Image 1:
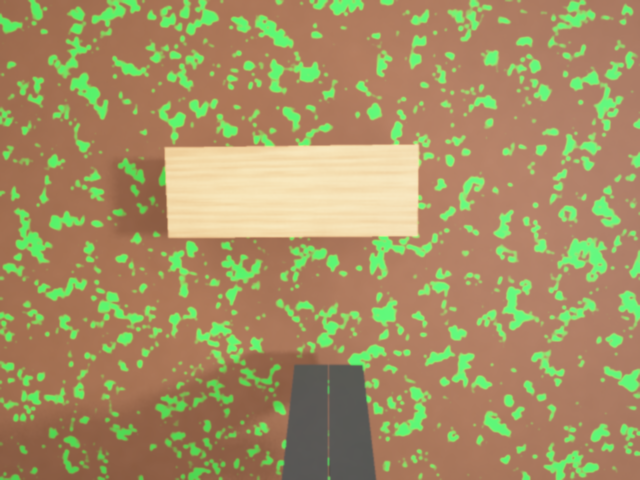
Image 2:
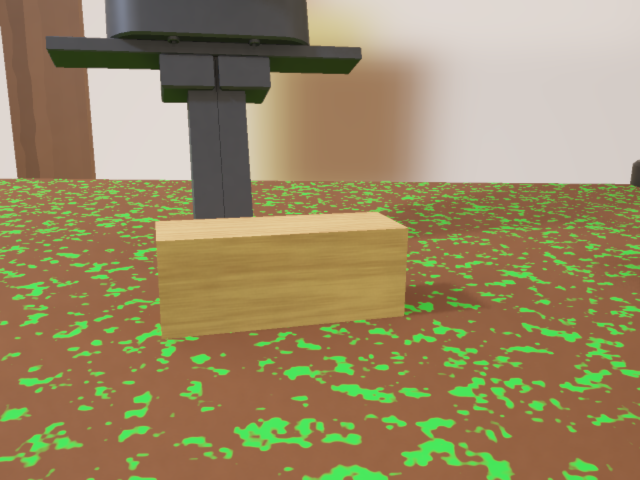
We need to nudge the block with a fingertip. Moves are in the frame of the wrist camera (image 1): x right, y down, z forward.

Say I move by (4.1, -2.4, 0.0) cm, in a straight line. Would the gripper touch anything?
No
